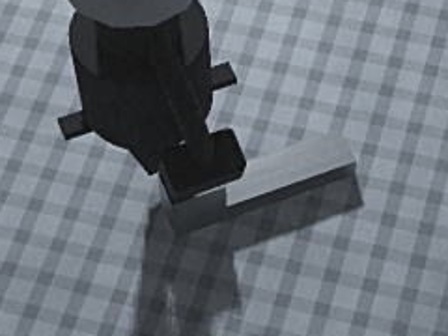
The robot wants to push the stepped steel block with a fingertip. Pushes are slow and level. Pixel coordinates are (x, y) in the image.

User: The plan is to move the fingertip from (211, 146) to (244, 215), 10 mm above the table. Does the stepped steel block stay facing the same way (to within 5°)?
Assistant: No.
